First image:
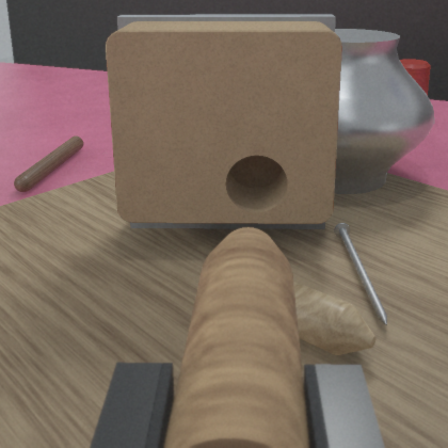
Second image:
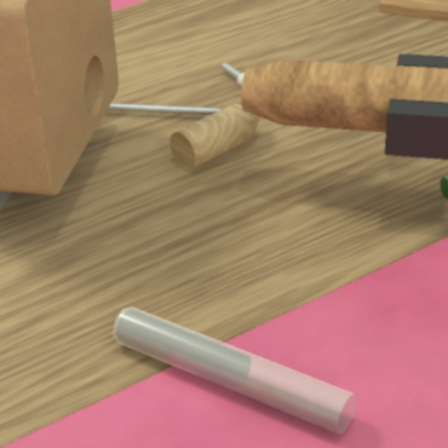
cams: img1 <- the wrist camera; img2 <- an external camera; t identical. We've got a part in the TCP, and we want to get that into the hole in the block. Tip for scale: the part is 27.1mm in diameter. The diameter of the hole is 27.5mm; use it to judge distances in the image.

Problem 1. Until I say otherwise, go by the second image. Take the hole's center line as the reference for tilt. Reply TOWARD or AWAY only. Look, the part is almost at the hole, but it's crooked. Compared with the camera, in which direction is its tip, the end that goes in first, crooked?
AWAY
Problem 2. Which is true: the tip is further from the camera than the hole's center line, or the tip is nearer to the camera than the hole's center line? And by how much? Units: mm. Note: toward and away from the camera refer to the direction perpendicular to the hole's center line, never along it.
nearer, 6.4 mm
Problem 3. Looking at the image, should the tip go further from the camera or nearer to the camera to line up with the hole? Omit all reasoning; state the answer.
further
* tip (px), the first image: [248, 252]
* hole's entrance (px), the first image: [256, 184]
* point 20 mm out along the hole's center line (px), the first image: [257, 203]
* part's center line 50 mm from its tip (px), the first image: [242, 357]
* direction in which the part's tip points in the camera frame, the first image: [0.05, -0.27, 0.96]
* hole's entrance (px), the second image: [94, 87]
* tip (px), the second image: [246, 90]
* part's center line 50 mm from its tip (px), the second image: [363, 97]
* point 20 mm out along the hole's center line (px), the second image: [137, 90]
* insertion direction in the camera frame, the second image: [-0.97, -0.11, 0.22]
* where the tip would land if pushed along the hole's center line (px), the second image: [89, 79]
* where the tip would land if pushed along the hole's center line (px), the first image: [247, 172]
